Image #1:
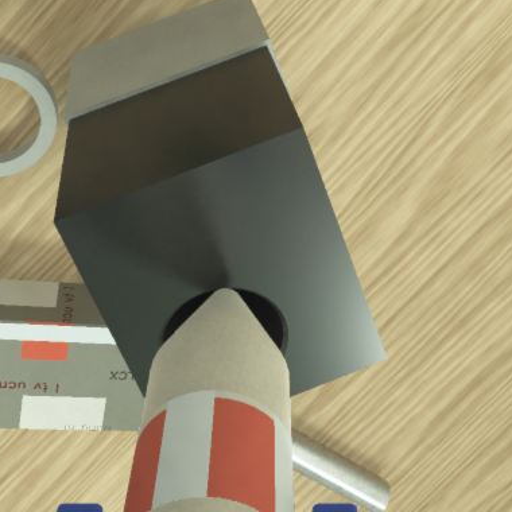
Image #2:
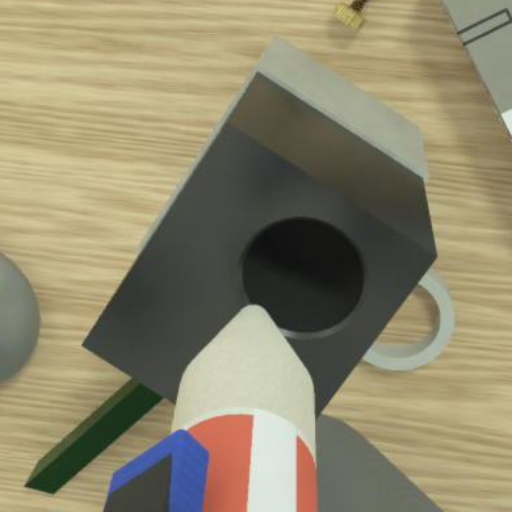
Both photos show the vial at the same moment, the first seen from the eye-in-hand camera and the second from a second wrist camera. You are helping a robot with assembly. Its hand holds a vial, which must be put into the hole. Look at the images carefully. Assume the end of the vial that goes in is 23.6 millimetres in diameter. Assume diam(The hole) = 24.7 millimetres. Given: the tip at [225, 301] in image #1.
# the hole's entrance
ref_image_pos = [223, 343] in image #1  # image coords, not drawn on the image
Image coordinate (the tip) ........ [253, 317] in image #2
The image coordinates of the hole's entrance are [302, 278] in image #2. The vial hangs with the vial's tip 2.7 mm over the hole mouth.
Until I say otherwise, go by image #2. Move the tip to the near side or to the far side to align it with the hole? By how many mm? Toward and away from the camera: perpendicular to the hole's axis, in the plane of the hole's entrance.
9 mm to the near side
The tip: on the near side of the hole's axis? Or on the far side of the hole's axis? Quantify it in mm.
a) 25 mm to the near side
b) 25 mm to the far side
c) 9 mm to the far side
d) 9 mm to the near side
c
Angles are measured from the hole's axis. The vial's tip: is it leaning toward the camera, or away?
toward
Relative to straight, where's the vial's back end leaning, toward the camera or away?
It's leaning away from the camera.
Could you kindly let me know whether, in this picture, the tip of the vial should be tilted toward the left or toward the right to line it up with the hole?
The tip should be tilted toward the right.
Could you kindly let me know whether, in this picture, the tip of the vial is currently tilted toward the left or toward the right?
The tip is tilted toward the left.
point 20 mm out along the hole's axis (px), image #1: [235, 419]
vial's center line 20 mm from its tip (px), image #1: [220, 375]
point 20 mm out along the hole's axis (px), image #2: [293, 333]
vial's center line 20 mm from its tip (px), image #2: [247, 390]
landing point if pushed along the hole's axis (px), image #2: [255, 310]
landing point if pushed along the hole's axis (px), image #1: [224, 292]
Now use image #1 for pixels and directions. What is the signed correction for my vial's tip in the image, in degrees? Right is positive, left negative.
-9°
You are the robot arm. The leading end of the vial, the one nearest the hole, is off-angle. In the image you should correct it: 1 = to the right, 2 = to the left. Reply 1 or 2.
2
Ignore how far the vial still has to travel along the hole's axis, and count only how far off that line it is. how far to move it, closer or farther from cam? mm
farther, 12 mm
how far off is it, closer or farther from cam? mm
closer, 12 mm
